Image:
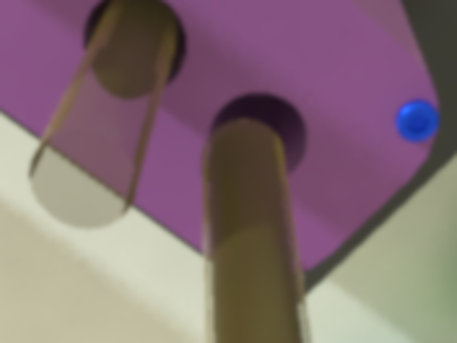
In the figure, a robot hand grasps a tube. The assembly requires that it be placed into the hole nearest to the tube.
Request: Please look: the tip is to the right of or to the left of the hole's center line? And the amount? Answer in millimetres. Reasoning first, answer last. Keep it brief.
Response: Tip at (242, 152), hole at (258, 140)
Gap along the axis ≈ 10.5 mm
Pushed straight in, it lands at (244, 118)
Its miss has a component of 14.8 px left
Scale that way ≈ 7.54 px/mm
Offset = 14.8 / 7.54 = 2.0 mm
Final answer: left, 2.0 mm

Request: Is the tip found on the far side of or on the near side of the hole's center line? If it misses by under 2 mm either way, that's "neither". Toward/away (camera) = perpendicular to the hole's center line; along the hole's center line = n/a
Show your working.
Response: Tip at (242, 152), hole at (258, 140)
Gap along the axis ≈ 10.5 mm
Pushed straight in, it lands at (244, 118)
Its miss has a component of 20.9 px to the near side
Scale that way ≈ 7.13 px/mm
Offset = 20.9 / 7.13 = 2.9 mm
Final answer: near side

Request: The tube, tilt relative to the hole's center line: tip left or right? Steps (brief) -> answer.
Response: Tip at (242, 152)
30 mm back along its center line: (256, 317)
If it were straight, that would be at (233, 286)
The difference has a component of 24.5 px right
At about 10.35 px/mm, that's 24.5 / 10.35 = 2.4 mm
Its tail end leans asin(2.4 / 30) = 5° that way, so its tip points left
Final answer: left

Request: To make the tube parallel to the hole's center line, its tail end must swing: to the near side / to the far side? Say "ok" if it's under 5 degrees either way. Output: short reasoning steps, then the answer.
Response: Tip at (242, 152)
30 mm back along its center line: (256, 317)
If it were straight, that would be at (233, 286)
The difference has a component of 31.5 px to the far side
At about 8.58 px/mm, that's 31.5 / 8.58 = 3.7 mm
Its tail end leans asin(3.7 / 30) = 7° that way, so its tip points to the near side
Final answer: near side

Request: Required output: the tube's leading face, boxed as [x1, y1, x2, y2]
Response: [205, 119, 278, 183]

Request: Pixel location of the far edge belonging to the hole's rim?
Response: (255, 185)

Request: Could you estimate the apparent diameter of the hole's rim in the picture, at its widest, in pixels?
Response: 100 px

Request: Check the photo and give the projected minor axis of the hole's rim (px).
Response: 93 px

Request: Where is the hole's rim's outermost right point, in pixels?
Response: (307, 142)

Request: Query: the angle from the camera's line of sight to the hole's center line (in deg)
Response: 24 degrees

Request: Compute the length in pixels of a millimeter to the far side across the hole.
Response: 7.0

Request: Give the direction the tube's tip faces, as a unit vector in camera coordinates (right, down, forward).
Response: [-0.01, -0.69, 0.72]
